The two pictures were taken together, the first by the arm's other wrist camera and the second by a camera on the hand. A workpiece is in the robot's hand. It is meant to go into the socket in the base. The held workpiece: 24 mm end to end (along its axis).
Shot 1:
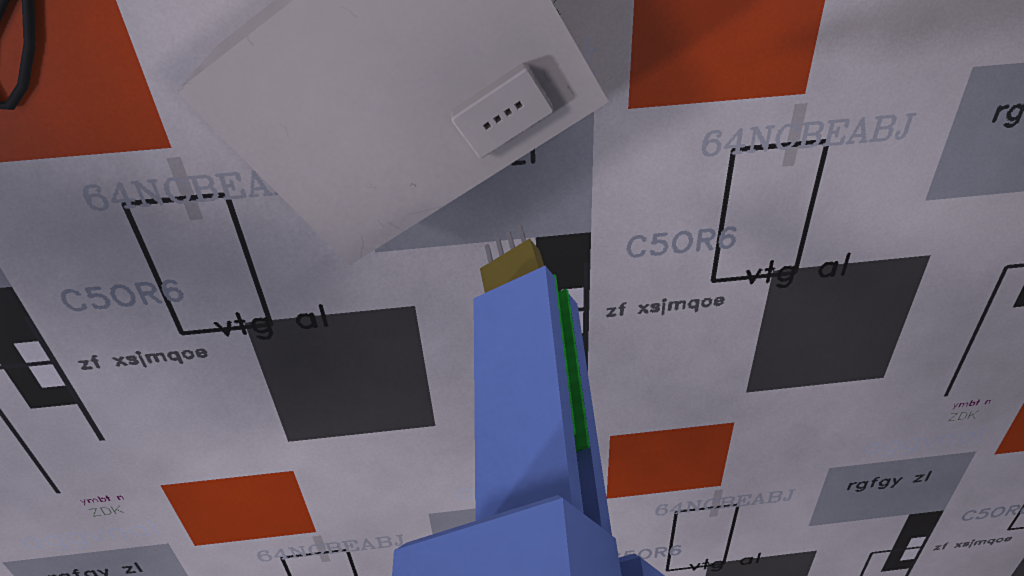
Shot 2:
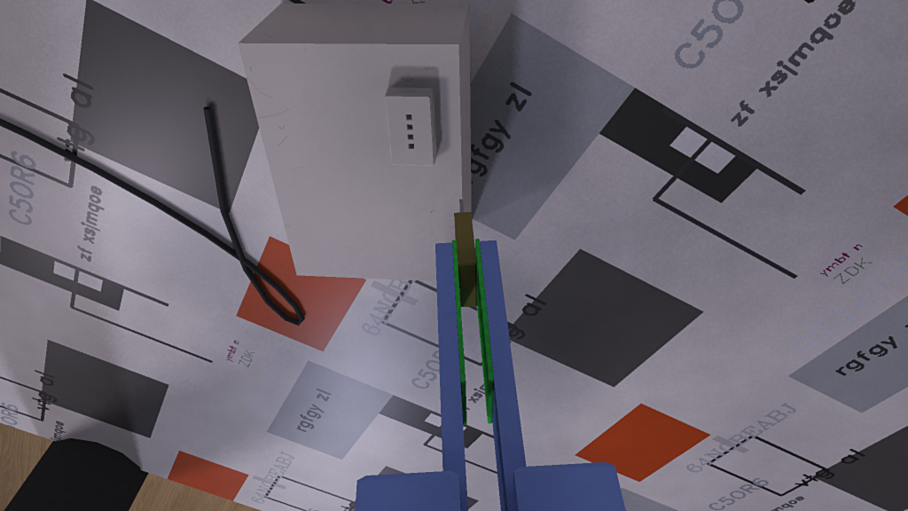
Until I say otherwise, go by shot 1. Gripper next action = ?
Tilt the workpiece's back end 3° to the left and 7° toward the viewer, pivoting on its leading end. Shift the workpiece 5 mm to the right and 17 mm toward the viewer. Then guide it straight in.

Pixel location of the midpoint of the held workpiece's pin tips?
[503, 235]

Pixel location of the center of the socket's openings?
[503, 115]

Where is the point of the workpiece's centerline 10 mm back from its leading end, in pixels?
[511, 269]

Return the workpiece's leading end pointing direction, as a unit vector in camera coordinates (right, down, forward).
[-0.17, -0.67, 0.73]

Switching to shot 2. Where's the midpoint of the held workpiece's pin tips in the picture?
[461, 214]

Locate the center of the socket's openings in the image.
[410, 132]

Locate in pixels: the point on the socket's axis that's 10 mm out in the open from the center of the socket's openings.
[403, 152]

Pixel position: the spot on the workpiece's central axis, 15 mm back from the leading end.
[465, 257]

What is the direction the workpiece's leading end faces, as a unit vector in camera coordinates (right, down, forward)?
[-0.04, -0.62, 0.78]

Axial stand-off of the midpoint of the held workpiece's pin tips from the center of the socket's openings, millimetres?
18 mm

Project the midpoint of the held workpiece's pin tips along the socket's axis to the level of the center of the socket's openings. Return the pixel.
[467, 172]

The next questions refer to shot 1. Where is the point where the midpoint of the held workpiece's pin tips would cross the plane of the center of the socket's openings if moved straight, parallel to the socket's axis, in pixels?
[495, 192]
